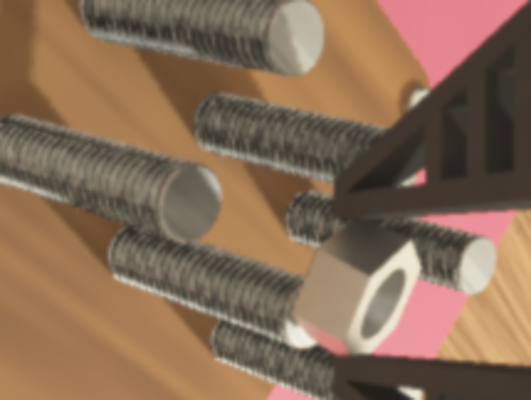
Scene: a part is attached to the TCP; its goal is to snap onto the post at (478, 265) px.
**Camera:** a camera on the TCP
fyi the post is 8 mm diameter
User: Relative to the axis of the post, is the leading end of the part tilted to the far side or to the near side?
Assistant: near side
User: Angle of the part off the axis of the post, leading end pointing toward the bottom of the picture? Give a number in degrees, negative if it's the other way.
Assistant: -11
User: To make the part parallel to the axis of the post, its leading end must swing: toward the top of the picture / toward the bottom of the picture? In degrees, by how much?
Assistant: down, 11°
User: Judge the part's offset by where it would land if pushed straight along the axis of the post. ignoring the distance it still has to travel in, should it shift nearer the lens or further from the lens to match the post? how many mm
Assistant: further from the lens, 29.5 mm
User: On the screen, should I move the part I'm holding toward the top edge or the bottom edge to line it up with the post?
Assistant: top
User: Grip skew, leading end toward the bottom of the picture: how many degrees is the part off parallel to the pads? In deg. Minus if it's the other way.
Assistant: -27
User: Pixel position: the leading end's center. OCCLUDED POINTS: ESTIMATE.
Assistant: [330, 275]
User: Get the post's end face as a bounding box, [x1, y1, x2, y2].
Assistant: [459, 236, 496, 295]
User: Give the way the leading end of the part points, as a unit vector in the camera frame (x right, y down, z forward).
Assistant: [-0.83, -0.47, 0.30]
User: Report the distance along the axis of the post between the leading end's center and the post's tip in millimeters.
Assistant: 2.7 mm
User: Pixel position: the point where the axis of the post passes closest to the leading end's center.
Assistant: [495, 270]
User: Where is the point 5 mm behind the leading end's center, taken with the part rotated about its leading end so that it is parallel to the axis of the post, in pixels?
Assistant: [365, 286]
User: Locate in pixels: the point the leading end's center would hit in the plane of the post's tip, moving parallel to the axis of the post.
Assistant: [312, 269]
